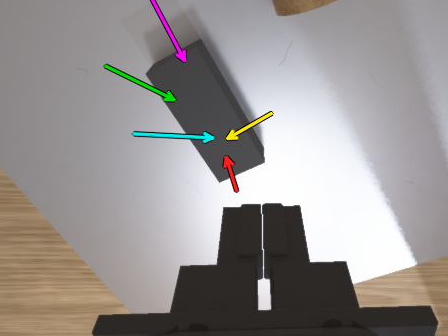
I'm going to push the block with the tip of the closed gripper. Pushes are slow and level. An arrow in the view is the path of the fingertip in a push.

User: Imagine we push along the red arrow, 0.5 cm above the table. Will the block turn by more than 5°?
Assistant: No.
